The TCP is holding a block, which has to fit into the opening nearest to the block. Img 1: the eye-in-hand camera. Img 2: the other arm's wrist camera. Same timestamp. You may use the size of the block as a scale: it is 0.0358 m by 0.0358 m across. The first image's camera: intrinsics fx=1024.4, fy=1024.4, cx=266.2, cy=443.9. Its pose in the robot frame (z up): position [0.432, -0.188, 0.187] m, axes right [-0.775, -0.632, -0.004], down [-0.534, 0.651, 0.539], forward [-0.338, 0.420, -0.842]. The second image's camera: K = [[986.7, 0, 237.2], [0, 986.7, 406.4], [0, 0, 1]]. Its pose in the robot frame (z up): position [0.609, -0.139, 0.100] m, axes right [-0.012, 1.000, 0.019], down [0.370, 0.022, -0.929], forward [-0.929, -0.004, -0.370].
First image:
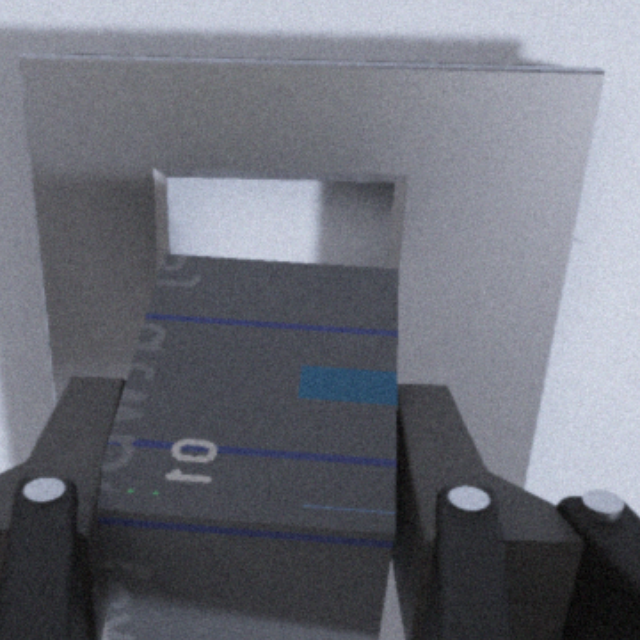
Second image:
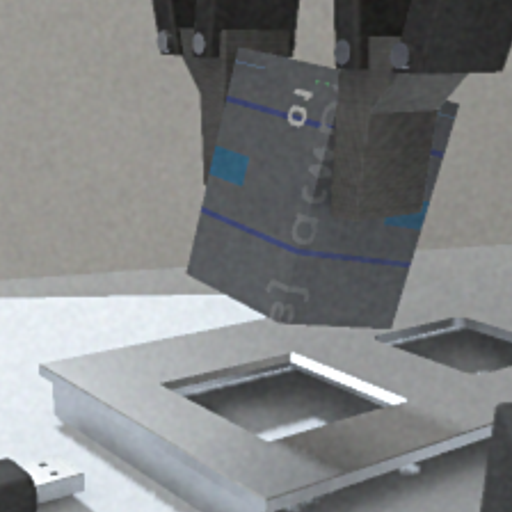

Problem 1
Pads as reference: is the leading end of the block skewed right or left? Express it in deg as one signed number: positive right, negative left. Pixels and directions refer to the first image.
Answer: +5
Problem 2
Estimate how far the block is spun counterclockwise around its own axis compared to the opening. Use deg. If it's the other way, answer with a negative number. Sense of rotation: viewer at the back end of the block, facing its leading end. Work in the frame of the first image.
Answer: 0
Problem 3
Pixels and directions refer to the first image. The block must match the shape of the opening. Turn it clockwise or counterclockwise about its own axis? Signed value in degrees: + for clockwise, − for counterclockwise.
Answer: 0
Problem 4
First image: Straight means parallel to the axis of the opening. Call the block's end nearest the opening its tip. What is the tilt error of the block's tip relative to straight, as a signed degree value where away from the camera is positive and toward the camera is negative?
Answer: -12°
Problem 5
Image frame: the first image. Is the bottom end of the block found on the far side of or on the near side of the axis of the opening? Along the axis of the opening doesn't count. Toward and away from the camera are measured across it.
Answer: Far side
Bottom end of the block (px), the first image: (278, 351)
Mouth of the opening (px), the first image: (277, 289)
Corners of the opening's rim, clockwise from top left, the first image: (165, 180), (396, 185), (377, 386), (172, 381)
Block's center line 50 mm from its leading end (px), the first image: (243, 596)
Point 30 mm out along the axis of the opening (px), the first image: (278, 367)
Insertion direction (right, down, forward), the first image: [0.00, -0.54, 0.84]
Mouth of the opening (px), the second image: (281, 391)
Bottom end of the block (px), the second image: (288, 301)
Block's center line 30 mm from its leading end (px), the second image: (321, 176)
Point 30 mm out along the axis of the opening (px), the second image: (285, 272)
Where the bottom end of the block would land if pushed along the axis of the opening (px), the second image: (284, 390)
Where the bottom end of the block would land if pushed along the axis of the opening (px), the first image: (277, 294)
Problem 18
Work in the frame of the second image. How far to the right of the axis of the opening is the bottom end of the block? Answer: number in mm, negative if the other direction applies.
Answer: +1
